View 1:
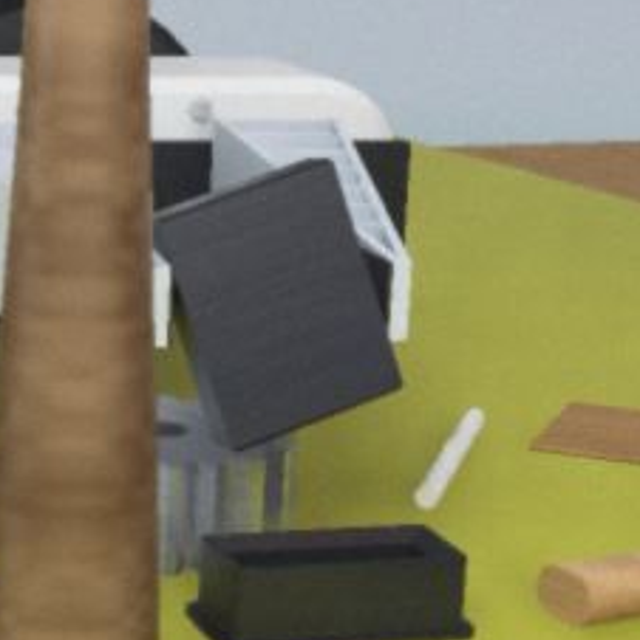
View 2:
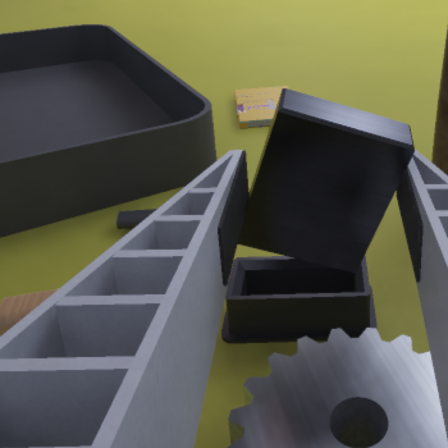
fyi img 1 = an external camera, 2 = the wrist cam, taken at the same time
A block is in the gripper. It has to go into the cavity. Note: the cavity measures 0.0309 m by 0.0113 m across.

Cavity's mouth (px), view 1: (333, 546)
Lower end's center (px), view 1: (310, 418)
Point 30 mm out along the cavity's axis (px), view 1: (344, 358)
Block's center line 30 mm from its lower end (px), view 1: (251, 238)
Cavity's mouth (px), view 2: (299, 275)
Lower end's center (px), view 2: (297, 246)
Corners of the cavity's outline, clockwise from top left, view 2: (244, 264), (354, 261), (356, 287), (239, 290)
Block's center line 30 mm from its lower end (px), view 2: (336, 148)
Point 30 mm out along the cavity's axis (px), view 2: (295, 177)
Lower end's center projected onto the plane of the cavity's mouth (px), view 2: (299, 304)
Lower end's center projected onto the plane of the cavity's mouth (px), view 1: (304, 524)

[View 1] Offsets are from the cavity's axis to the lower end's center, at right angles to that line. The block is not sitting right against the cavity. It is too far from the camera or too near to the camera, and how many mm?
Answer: Too far from the camera, by 10.7 mm.

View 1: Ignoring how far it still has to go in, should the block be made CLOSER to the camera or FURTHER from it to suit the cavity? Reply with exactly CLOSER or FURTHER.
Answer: CLOSER

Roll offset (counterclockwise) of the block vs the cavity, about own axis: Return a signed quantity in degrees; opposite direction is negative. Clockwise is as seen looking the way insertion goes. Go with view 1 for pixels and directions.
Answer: -1

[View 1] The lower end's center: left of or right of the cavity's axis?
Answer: Left

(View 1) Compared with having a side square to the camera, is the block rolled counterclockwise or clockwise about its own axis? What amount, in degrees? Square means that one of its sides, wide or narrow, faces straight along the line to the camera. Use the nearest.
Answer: Counterclockwise, 16°

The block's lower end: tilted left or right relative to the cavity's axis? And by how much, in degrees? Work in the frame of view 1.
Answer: Right, 21°

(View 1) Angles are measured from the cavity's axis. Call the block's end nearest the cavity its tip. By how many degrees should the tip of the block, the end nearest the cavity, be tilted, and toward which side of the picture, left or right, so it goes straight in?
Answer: 21° to the left

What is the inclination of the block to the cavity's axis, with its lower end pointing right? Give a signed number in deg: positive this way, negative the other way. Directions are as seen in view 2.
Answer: -18

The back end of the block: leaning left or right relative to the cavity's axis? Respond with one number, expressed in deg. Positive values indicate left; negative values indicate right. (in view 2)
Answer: -18

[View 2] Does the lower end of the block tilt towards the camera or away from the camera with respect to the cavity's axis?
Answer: Away

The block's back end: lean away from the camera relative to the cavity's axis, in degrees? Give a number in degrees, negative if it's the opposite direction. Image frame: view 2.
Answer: -10

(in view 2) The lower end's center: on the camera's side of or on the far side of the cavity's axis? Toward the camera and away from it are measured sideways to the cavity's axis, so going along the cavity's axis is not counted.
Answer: Camera's side
